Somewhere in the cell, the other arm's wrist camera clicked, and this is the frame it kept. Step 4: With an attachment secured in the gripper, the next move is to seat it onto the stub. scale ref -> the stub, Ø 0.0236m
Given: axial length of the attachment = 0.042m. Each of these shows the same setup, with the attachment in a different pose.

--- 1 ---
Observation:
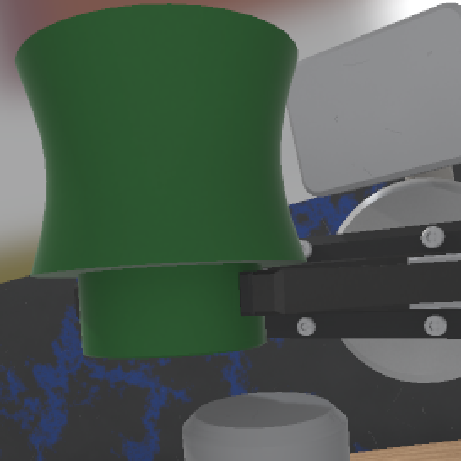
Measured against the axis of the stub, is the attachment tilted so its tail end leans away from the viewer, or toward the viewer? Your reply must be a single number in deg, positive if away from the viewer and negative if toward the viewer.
3

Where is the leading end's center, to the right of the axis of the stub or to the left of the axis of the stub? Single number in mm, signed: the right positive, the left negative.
-12.2

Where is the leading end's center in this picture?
(175,347)

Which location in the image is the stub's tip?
(262,408)

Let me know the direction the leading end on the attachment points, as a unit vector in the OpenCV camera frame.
[0.05, 1.00, 0.07]

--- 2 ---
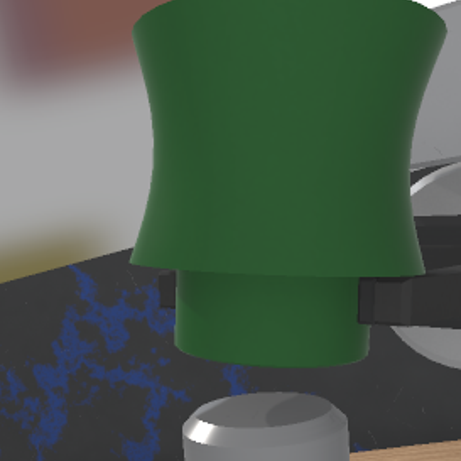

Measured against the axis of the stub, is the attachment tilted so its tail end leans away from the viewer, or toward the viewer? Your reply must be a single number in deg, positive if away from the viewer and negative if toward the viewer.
-2

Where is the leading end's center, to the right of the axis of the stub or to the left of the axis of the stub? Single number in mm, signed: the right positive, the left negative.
1.7

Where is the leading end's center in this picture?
(269,347)

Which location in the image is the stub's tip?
(262,408)

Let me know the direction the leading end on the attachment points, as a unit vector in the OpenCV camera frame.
[-0.03, 0.99, 0.16]

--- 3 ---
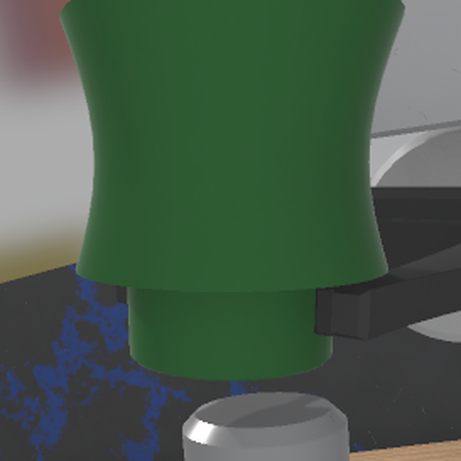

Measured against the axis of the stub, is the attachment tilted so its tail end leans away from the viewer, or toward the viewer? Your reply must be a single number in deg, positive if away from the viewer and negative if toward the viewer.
-7

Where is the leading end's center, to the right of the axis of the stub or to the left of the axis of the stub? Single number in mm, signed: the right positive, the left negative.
-3.9

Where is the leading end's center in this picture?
(230,350)

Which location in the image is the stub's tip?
(262,408)

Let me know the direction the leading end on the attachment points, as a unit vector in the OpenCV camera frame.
[0.01, 0.97, 0.24]

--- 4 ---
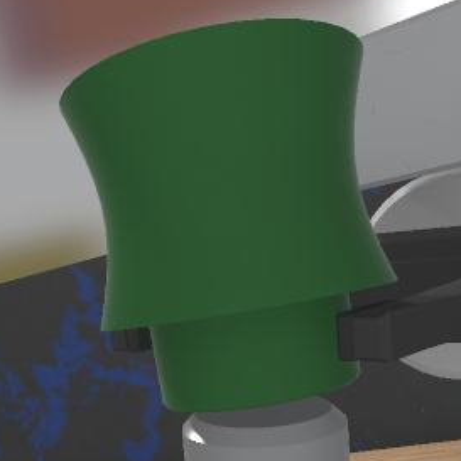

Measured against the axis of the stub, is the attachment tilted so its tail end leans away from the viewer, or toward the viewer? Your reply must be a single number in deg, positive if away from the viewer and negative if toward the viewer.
3

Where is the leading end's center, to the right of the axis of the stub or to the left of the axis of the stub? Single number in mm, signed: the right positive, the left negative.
0.0

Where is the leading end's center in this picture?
(260,386)

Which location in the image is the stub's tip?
(262,408)

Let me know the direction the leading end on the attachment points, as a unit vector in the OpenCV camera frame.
[0.17, 0.98, 0.07]

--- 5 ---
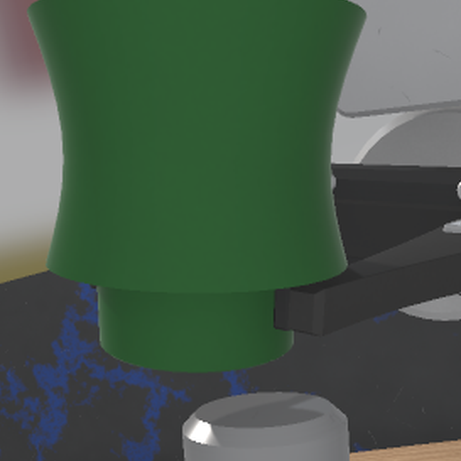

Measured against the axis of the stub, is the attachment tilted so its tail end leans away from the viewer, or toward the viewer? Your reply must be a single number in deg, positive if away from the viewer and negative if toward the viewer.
-11

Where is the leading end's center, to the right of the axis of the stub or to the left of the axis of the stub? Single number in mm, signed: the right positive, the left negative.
-8.7

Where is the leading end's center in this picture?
(197,338)

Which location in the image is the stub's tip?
(262,408)

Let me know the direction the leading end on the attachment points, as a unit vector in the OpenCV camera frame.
[-0.01, 0.95, 0.30]

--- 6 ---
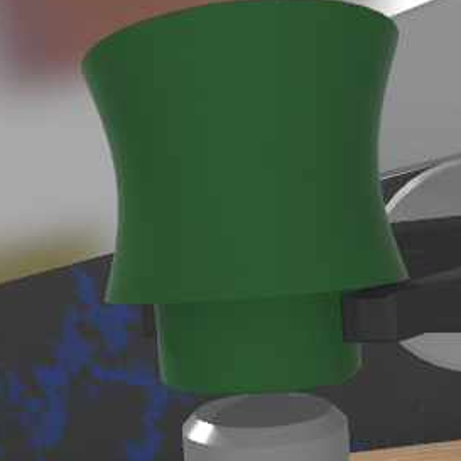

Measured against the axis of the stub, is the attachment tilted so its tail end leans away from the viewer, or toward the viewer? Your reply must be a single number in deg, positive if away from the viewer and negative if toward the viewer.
0

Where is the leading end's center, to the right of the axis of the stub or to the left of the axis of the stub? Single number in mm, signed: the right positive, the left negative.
0.0

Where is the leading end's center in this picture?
(259,371)

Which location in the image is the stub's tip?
(262,408)

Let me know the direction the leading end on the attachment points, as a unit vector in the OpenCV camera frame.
[0.08, 0.99, 0.12]

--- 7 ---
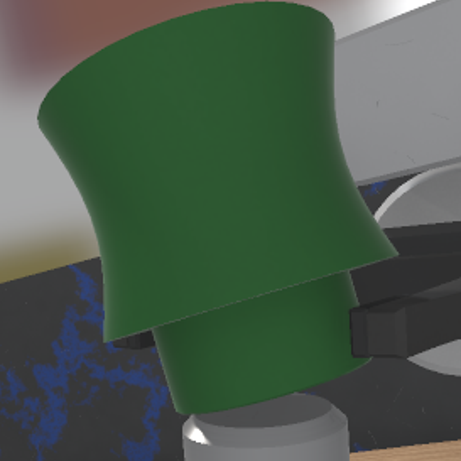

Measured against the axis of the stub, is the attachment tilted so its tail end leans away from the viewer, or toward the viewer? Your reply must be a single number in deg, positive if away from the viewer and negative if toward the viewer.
5

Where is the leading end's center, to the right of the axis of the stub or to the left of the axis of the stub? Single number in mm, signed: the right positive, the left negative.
1.7

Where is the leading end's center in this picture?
(273,382)

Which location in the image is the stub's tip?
(262,408)

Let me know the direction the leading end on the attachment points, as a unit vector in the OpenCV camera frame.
[0.28, 0.96, 0.02]

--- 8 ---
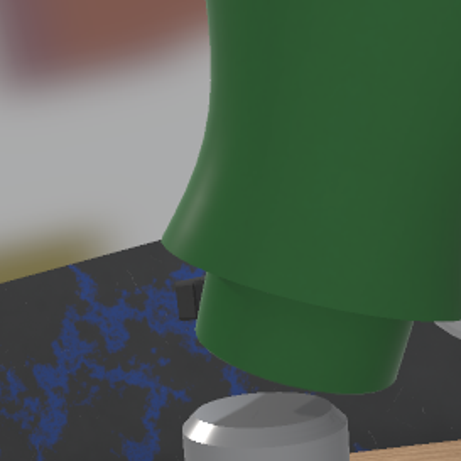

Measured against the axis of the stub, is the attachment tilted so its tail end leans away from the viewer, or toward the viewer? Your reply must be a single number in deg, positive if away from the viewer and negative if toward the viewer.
-10

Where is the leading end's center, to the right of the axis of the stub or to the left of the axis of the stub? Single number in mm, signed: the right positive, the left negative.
5.0

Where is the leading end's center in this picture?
(293,349)

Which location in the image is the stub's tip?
(262,408)

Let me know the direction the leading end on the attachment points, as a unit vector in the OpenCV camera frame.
[-0.19, 0.93, 0.31]
